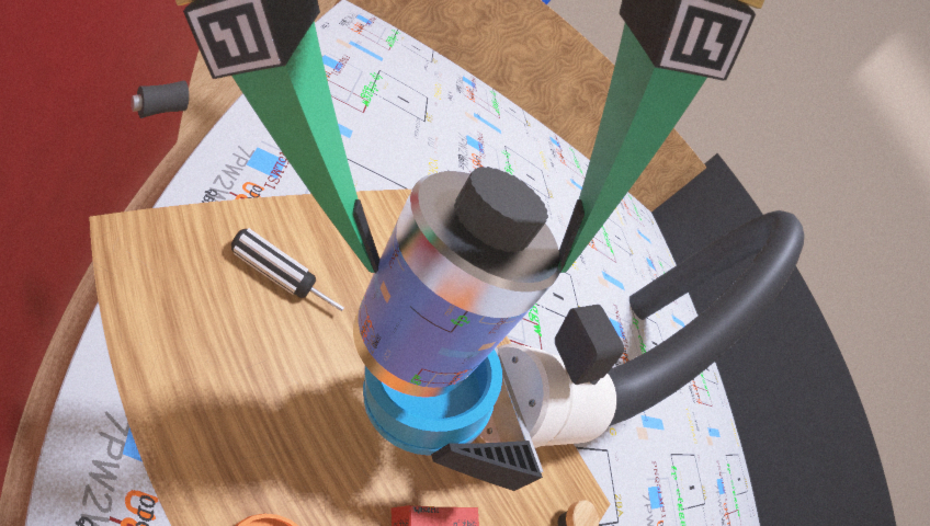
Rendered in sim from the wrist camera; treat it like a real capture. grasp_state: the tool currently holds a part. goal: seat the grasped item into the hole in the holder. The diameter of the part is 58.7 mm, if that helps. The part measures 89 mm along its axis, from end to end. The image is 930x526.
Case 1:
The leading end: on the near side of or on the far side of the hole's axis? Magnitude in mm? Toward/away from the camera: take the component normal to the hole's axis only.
Near side, 8.6 mm
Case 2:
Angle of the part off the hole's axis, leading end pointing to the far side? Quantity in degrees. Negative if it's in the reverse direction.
-1.4
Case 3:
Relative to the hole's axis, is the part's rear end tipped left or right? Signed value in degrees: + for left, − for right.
-15.8
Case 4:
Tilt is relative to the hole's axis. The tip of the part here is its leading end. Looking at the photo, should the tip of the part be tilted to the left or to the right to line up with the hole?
To the right.
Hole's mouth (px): [434, 367]
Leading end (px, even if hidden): [413, 341]
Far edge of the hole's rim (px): [441, 325]
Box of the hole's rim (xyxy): [379, 324, 487, 417]
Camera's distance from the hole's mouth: 21.9 cm
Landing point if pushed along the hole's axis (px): [408, 376]
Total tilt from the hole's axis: 15.8°
